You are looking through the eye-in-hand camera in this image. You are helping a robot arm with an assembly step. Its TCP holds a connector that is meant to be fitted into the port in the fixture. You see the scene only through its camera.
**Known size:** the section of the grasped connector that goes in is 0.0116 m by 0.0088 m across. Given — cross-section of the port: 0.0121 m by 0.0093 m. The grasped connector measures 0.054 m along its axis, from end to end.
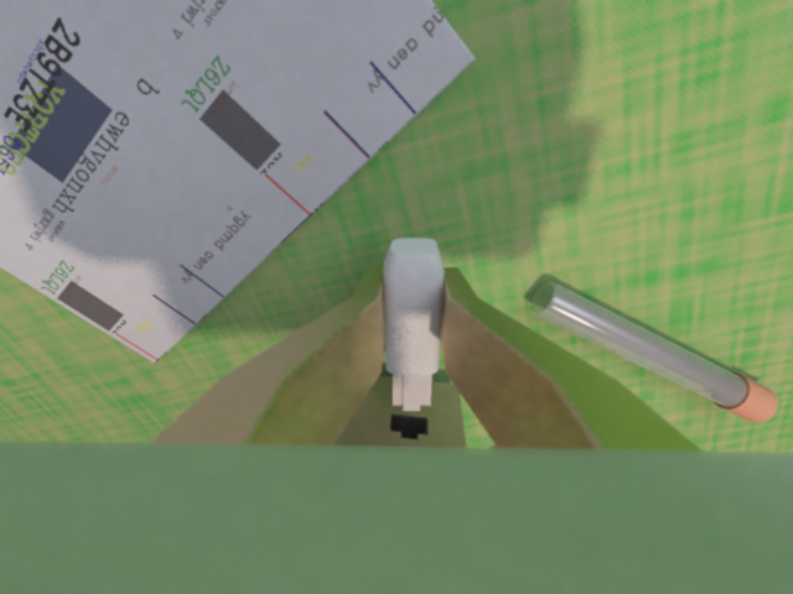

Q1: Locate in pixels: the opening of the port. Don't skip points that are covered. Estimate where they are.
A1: (409,424)

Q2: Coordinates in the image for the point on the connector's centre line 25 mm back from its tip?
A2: (412,336)

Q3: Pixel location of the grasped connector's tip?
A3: (411,398)

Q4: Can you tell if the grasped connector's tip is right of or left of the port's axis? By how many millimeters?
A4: 1.1 mm left

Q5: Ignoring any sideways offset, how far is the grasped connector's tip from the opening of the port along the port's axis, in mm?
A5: 7.5 mm

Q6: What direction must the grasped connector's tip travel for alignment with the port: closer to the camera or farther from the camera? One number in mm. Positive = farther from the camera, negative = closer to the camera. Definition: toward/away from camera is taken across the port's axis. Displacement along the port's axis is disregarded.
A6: -4.0

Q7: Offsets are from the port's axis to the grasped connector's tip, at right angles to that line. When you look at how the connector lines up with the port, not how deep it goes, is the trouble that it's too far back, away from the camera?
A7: Yes

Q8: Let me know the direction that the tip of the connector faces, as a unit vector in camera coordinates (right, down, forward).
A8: [0.01, 0.83, 0.55]

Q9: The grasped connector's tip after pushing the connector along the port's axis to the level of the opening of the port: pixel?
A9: (408,414)

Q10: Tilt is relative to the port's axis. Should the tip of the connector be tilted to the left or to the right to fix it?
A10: The tip should be tilted to the left.

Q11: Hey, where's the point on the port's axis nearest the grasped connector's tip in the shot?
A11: (412,408)
